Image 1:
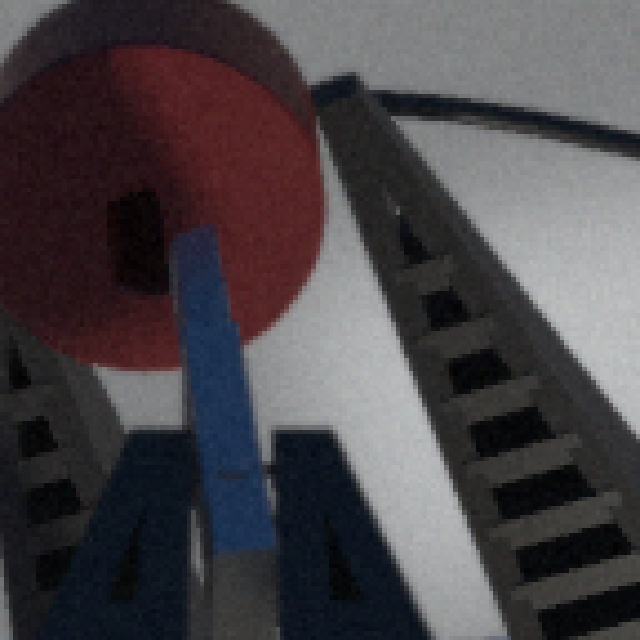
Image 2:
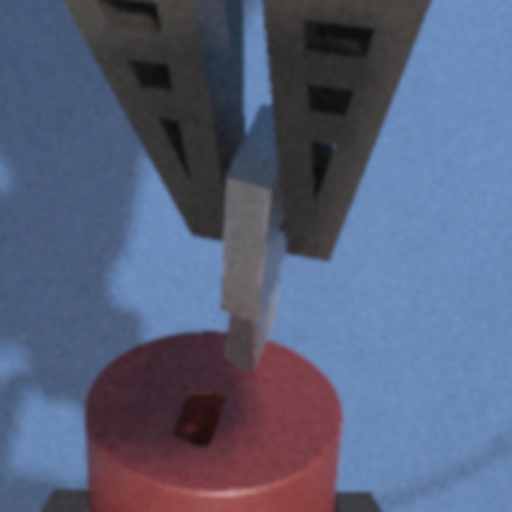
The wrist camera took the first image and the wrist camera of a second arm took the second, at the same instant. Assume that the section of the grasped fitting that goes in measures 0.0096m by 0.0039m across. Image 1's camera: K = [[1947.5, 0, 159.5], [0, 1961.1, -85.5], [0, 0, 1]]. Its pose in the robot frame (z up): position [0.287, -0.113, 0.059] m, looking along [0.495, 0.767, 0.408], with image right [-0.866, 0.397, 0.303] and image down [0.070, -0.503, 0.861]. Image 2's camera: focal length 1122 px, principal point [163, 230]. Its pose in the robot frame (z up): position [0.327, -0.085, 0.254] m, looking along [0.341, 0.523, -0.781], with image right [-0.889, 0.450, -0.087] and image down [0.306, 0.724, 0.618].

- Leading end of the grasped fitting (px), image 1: [193, 264]
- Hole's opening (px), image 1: [137, 244]
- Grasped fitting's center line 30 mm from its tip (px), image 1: [238, 559]
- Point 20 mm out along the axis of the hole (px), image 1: [127, 356]
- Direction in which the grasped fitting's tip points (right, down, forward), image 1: [-0.10, -0.57, 0.82]
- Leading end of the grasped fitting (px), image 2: [250, 340]
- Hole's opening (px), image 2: [198, 416]
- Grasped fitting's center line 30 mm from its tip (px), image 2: [263, 170]
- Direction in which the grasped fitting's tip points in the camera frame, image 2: [0.01, 0.66, 0.75]
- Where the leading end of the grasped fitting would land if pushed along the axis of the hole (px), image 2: [247, 409]
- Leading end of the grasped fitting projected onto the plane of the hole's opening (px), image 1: [194, 209]
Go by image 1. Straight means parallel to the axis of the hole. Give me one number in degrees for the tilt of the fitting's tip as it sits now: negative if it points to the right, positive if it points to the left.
+8°
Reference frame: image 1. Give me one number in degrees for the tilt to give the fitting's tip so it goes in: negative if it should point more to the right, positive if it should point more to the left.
-8°
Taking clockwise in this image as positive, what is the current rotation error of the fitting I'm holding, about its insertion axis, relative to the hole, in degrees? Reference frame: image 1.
+6°
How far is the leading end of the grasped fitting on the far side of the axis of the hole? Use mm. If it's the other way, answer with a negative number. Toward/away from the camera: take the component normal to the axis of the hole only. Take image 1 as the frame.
-4
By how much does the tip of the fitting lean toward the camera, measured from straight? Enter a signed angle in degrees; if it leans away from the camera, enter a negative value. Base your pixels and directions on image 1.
17°
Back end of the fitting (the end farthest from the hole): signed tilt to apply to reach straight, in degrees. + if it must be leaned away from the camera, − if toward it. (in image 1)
-17°
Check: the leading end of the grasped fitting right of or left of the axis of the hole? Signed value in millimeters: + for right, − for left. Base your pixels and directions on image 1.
5
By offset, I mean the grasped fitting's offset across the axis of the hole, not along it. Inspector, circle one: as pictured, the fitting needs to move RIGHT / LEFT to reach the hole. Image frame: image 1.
Left
